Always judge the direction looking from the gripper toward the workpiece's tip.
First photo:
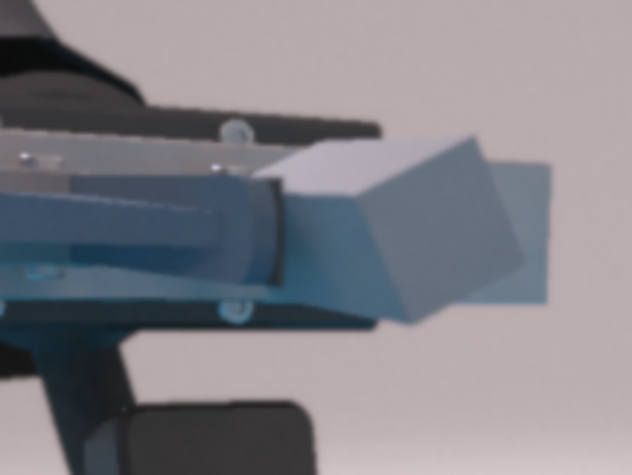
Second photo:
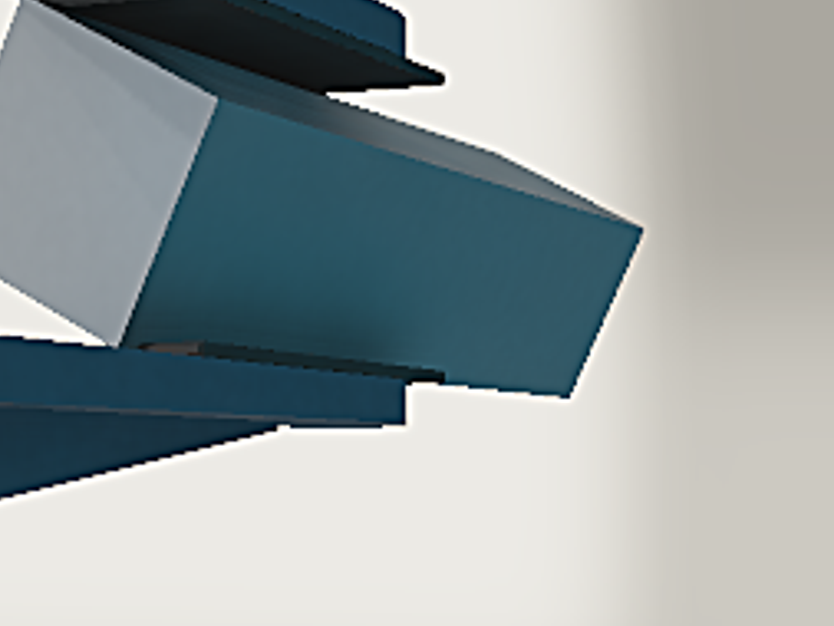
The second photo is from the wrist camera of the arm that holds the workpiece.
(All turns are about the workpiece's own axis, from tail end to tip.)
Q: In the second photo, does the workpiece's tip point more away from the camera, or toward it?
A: away
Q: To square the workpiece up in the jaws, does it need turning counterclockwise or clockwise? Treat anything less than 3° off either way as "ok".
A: counterclockwise
